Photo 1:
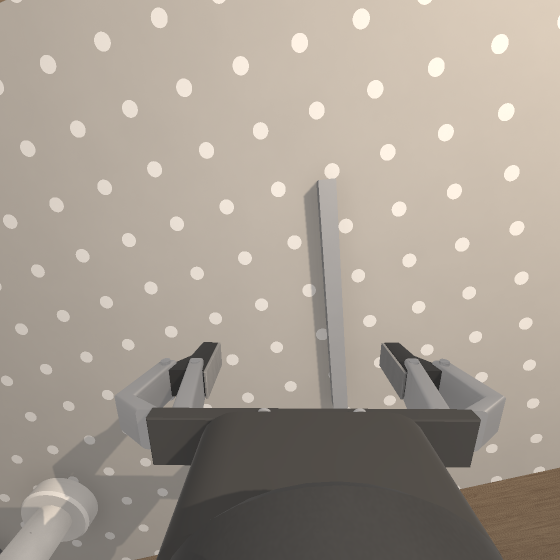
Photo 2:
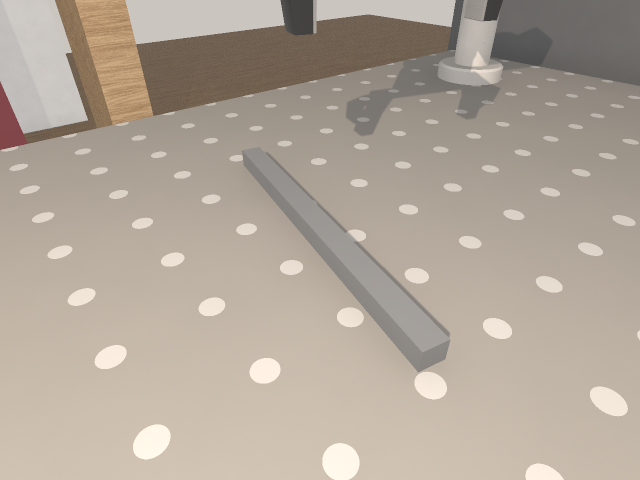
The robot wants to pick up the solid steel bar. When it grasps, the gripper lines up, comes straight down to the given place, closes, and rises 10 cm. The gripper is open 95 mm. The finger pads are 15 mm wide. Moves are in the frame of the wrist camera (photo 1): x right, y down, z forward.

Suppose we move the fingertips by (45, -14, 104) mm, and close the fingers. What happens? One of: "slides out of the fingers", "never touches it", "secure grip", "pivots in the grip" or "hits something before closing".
never touches it

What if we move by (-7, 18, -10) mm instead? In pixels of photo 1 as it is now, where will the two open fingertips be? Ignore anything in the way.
(204, 390) and (373, 391)

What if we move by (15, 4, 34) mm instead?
(252, 345) and (383, 345)

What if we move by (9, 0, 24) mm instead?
(241, 343) and (378, 343)

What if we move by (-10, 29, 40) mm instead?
(219, 376) and (345, 377)

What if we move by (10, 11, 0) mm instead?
(238, 371) and (397, 372)

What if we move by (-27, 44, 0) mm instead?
(176, 426) and (334, 427)

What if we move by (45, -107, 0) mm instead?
(295, 175) and (454, 174)

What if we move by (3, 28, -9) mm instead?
(223, 407) and (392, 408)
